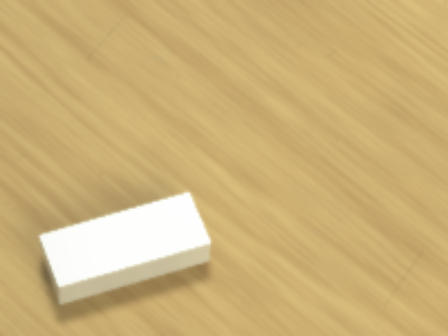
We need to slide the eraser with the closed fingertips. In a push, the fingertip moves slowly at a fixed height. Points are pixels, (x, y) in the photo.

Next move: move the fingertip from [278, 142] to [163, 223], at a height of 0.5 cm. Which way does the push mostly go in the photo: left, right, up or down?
left

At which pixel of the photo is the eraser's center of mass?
[124, 248]

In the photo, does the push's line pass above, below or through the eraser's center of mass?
Through it

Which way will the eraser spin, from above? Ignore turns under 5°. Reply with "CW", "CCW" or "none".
none
